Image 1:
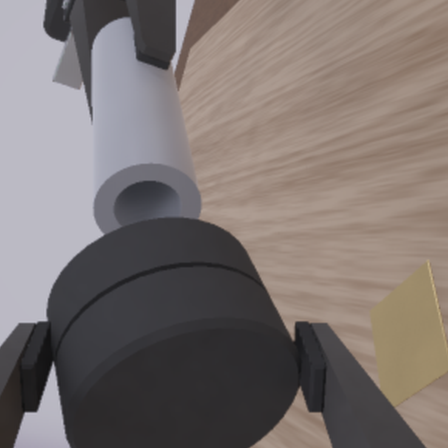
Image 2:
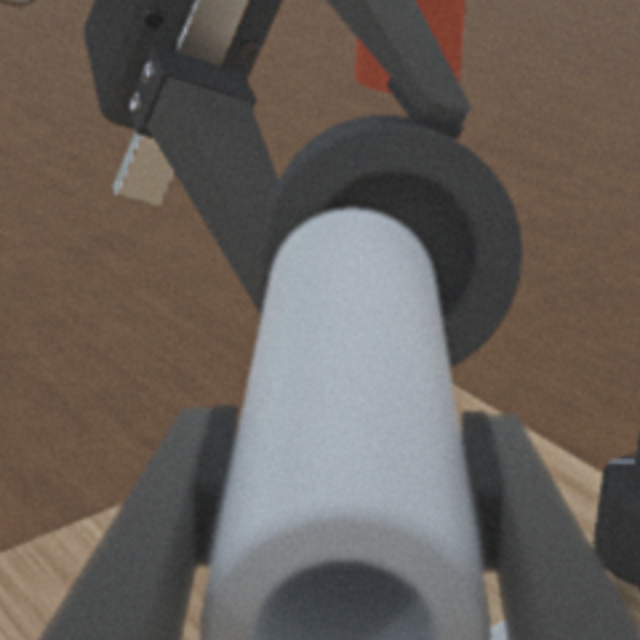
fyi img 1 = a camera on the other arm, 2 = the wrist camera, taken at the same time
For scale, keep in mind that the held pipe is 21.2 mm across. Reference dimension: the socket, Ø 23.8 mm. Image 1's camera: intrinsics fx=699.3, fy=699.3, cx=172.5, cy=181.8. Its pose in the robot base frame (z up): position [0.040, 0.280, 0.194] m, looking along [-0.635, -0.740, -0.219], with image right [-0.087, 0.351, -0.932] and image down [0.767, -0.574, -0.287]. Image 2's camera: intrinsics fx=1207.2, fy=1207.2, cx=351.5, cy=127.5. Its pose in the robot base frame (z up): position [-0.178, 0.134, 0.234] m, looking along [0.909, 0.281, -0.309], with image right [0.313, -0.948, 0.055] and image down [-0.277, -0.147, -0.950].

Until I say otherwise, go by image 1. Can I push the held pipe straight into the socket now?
No. Tilt the held pipe's tail end 9° to the left and 3° nearer to the camera, pivoting on its tip. Shift the held pipe 0.005 m to the left and 0.005 m further from the camera. Then push it straight in.
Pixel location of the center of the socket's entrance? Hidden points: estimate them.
(152, 298)
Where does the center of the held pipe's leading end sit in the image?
(147, 208)
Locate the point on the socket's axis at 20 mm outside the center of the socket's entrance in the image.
(129, 228)
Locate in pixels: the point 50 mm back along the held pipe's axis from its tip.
(134, 87)
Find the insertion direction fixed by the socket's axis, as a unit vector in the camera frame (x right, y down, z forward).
[0.26, 0.58, -0.77]
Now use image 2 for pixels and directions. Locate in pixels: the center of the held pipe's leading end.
(352, 288)
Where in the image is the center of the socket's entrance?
(393, 255)
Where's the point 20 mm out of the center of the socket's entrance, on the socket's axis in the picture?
(405, 284)
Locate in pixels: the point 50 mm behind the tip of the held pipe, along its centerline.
(348, 492)
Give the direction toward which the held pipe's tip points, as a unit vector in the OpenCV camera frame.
[0.01, -0.23, 0.97]
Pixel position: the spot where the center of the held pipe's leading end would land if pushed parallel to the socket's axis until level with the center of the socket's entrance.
(346, 261)
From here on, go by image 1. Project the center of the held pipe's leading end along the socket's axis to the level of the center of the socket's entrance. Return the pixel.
(171, 271)
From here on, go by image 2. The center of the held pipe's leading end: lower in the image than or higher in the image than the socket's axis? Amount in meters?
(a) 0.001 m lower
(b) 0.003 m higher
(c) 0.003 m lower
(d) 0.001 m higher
a
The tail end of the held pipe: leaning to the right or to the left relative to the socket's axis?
left
